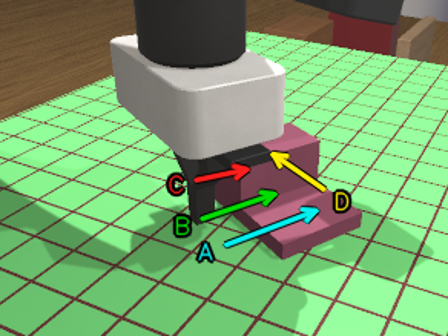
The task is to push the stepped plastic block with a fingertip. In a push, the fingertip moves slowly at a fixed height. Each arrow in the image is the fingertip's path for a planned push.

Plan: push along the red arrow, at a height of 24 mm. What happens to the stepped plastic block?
It slides, and turns clockwise by about 5° (seen from above).
